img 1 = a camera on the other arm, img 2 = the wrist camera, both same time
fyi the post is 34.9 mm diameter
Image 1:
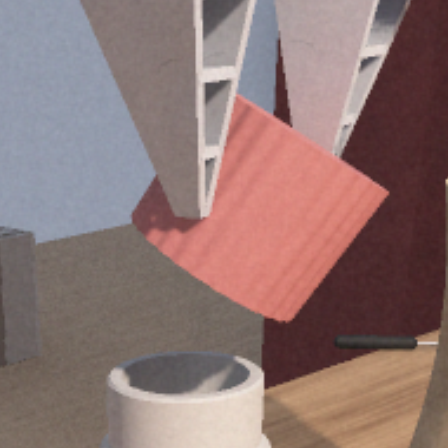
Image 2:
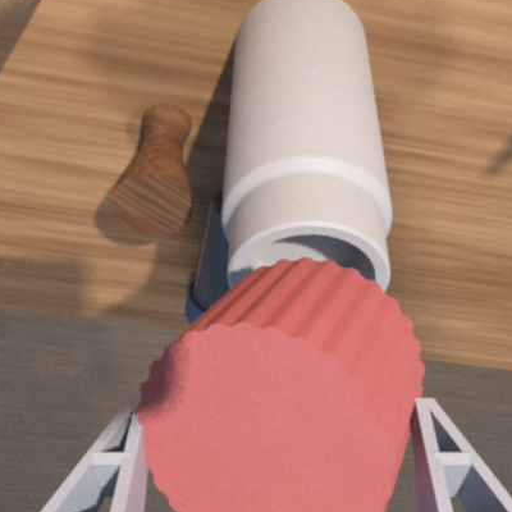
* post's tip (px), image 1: x=184, y=373
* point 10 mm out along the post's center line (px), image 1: x=184, y=330
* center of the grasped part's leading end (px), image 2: x=314, y=361
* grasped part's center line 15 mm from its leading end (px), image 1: x=255, y=202
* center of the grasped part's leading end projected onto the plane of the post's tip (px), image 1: x=208, y=378
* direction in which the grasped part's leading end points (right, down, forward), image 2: [0.32, -0.29, 0.90]
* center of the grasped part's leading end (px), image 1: x=211, y=266

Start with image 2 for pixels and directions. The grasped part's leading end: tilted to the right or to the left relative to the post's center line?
right

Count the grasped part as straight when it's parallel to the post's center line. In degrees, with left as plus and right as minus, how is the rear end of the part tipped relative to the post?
+17°
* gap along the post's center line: 24.9 mm

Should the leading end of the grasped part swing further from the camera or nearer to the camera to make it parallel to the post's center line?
nearer

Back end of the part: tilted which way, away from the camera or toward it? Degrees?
Toward the camera, 30°
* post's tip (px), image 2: x=308, y=281

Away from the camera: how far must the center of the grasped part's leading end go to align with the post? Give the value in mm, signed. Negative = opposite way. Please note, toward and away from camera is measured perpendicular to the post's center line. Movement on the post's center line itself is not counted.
6.5

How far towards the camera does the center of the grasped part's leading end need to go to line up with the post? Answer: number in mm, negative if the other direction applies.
-6.5
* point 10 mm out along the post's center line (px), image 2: x=310, y=318
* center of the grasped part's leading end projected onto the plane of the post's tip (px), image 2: x=310, y=260
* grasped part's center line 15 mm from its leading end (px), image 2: x=288, y=401

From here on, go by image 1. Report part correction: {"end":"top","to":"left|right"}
{"end":"top","to":"left"}

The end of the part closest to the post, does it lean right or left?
It leans left.

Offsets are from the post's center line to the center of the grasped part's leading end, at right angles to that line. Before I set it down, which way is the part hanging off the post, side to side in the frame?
Right
